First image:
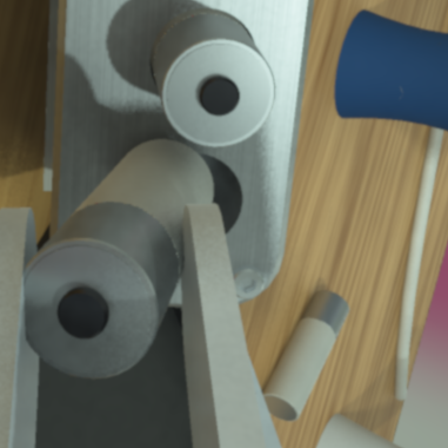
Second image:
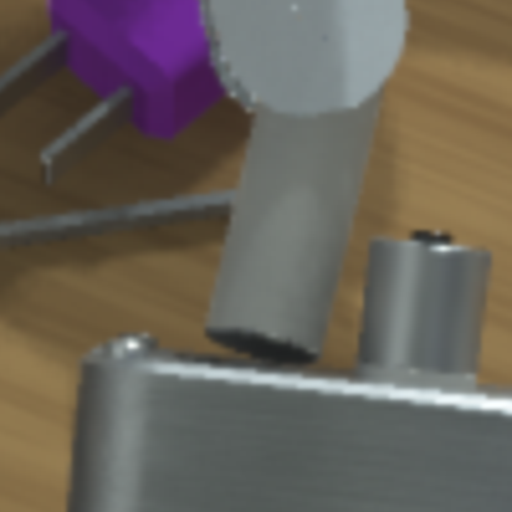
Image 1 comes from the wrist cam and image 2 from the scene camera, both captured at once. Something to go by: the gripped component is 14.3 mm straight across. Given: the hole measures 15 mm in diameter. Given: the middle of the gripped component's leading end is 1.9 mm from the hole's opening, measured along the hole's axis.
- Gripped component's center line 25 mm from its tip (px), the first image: (132, 237)
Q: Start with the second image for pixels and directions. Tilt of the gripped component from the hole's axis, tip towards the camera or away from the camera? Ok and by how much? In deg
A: 14° towards
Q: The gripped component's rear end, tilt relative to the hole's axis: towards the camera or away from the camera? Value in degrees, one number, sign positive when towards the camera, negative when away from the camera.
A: -14
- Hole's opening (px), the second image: (236, 364)
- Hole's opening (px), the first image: (191, 201)
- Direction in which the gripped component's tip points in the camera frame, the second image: [-0.23, 0.97, -0.04]
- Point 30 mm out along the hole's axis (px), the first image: (217, 299)
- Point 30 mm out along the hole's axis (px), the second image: (263, 103)
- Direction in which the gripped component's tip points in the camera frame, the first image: [0.23, -0.18, 0.96]
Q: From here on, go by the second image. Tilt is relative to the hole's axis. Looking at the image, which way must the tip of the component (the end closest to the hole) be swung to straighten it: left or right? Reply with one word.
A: right
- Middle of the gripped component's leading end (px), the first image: (164, 187)
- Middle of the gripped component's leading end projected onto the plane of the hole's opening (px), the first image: (163, 182)
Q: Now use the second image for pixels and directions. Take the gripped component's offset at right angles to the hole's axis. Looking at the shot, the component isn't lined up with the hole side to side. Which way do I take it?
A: Left
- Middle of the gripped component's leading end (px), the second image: (261, 348)
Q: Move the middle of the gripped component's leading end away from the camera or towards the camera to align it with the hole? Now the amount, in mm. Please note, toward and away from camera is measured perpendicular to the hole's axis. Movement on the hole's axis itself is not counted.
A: 4 mm towards
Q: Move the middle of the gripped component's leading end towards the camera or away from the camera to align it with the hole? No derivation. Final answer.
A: Towards
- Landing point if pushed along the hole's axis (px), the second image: (259, 365)
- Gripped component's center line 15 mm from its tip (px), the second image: (290, 227)
